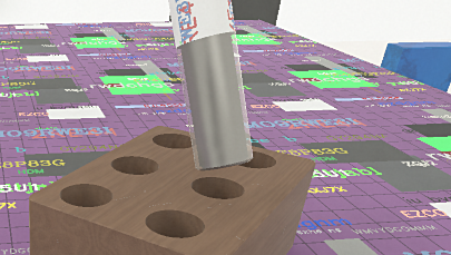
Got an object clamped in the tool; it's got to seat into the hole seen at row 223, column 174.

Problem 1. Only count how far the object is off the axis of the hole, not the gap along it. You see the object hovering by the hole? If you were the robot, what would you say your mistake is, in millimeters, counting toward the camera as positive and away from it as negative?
-24.6 mm

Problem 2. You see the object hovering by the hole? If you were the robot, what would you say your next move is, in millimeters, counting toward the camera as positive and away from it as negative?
+24.6 mm

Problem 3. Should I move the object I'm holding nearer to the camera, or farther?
I should move it nearer.

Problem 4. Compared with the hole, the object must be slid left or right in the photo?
Left

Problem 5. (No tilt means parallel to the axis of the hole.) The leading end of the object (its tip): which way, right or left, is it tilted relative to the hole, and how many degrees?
Right, 18°

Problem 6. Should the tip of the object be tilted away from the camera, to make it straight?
Yes

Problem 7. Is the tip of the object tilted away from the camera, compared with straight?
No

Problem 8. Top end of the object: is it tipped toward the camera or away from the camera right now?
away
